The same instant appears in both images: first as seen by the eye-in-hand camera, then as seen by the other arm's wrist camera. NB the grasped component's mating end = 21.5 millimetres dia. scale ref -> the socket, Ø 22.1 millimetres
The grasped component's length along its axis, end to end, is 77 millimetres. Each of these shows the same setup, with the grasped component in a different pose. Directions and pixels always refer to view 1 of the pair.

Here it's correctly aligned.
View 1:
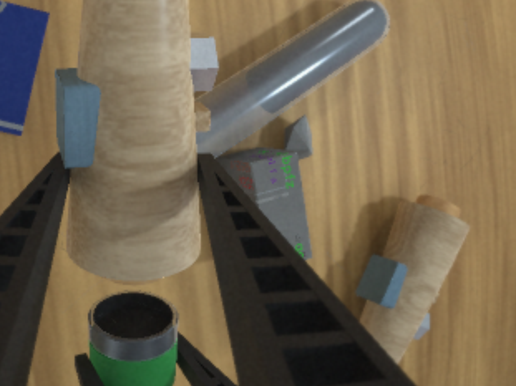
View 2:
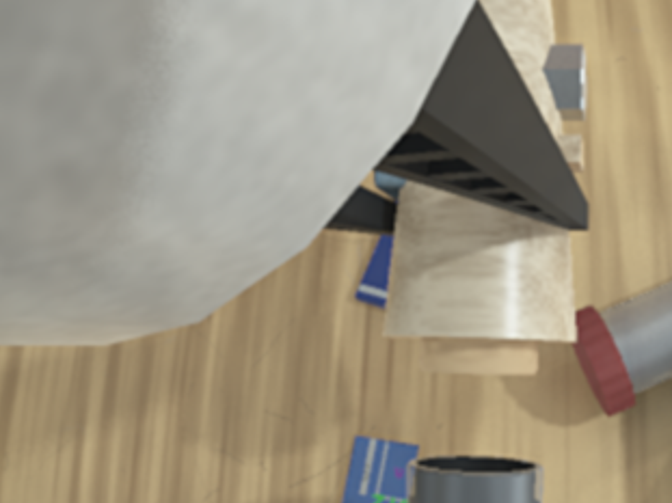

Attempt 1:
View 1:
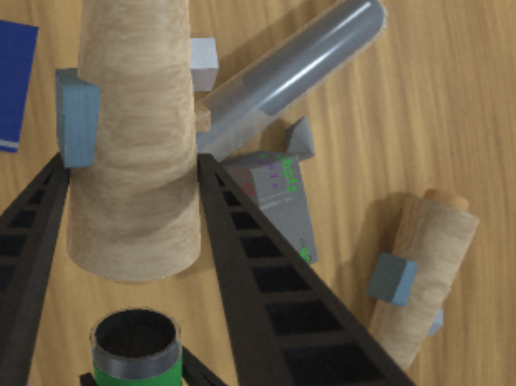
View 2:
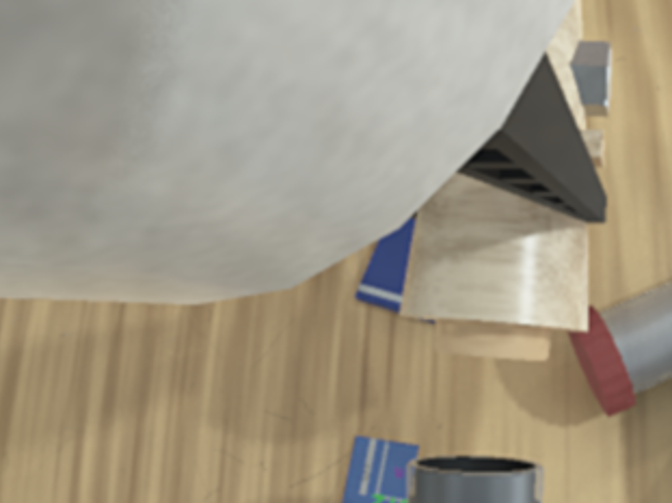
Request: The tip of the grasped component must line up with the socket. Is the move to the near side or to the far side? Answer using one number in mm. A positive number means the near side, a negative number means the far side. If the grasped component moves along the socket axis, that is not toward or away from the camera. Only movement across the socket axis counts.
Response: 4.4
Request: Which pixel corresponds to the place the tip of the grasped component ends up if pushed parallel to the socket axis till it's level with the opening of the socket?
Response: (137, 322)

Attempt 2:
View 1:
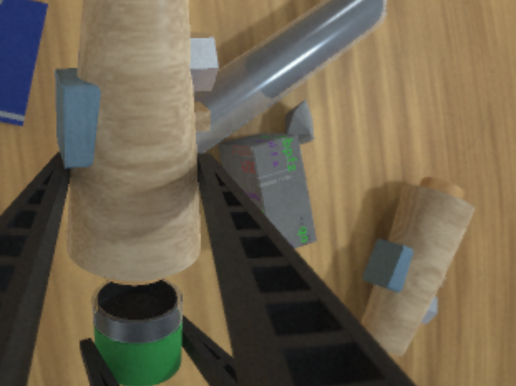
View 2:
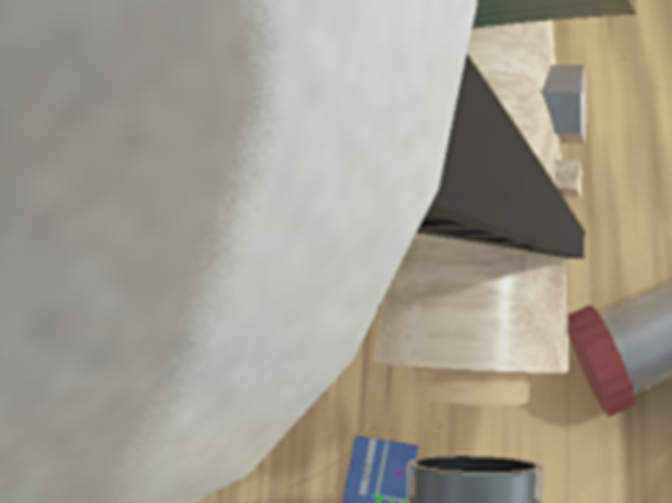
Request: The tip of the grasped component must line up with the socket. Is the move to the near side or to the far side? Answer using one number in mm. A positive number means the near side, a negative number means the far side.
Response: -1.9
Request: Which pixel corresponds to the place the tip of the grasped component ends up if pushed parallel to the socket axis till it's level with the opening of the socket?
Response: (134, 300)

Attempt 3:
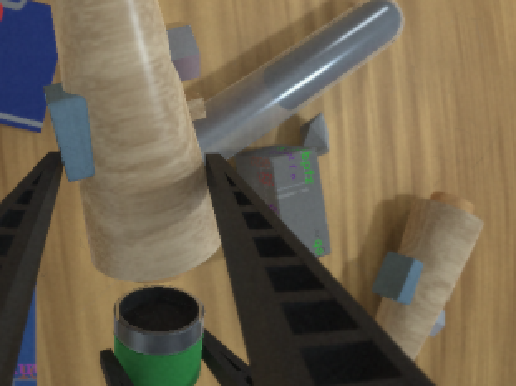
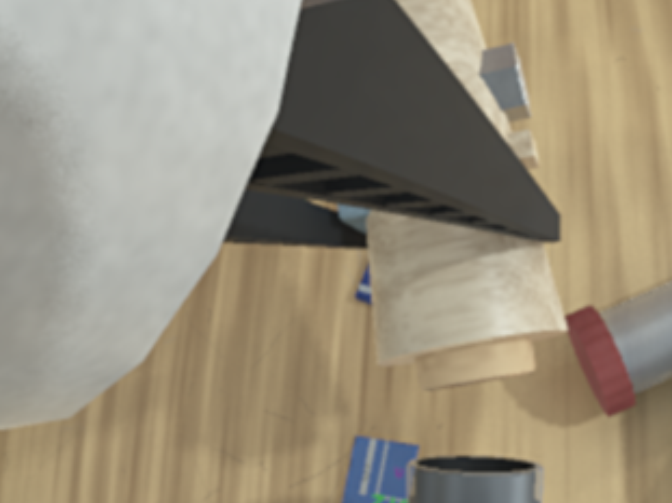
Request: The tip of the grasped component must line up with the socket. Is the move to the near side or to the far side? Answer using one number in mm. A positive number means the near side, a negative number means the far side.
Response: -0.1
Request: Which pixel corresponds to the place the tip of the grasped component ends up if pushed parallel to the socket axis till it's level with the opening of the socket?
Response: (159, 308)

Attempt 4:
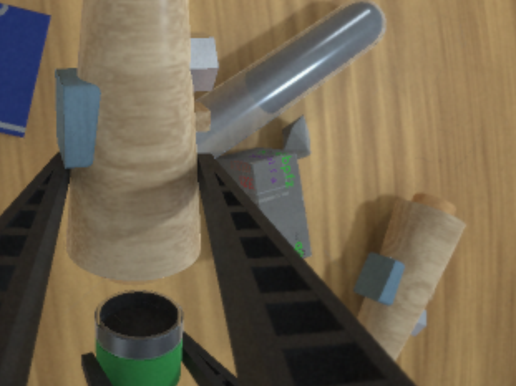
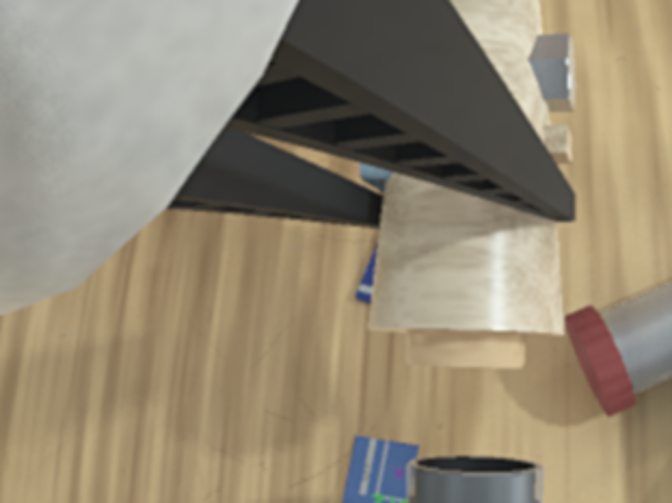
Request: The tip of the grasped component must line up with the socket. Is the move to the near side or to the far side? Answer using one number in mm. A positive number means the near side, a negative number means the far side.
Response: -2.2
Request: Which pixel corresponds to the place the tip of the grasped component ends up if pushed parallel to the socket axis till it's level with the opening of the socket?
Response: (133, 317)

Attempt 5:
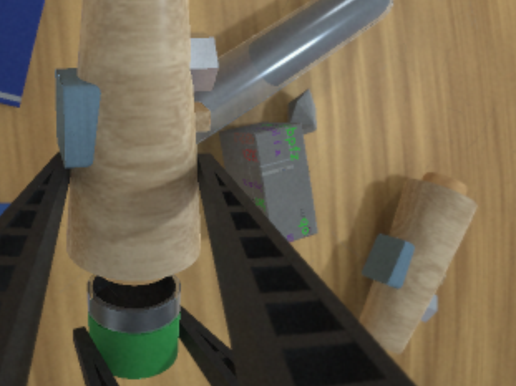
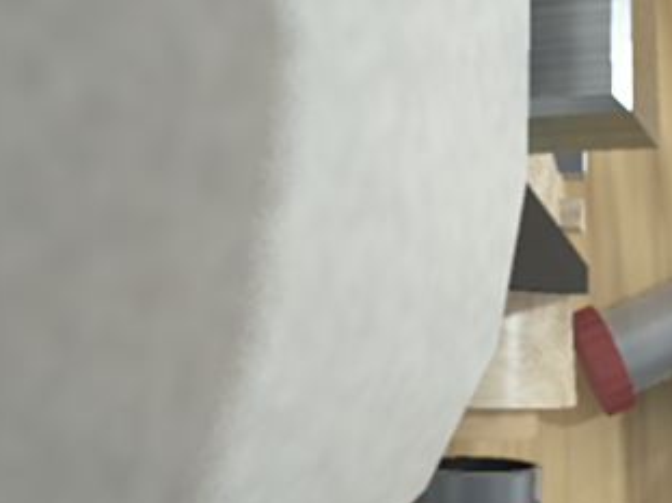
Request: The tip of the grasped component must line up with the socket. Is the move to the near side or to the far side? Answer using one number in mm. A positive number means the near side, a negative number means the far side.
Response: 1.8
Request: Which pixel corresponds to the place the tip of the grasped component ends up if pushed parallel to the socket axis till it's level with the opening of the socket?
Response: (133, 280)
